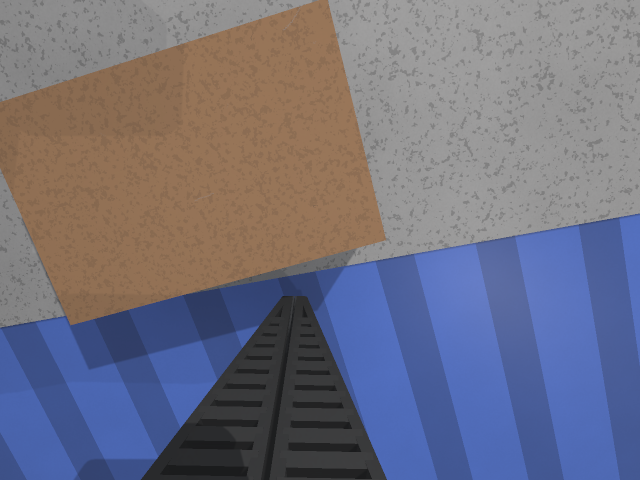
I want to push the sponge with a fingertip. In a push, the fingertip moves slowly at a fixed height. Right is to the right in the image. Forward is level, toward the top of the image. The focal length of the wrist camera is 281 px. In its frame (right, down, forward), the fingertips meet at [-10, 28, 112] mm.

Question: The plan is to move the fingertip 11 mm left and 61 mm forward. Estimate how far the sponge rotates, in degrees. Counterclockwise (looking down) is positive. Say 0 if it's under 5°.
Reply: 31

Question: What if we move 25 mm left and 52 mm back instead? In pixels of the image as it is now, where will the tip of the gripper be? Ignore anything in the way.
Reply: [239, 425]

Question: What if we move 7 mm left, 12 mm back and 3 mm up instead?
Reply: [277, 342]

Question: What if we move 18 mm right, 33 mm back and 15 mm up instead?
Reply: [342, 413]
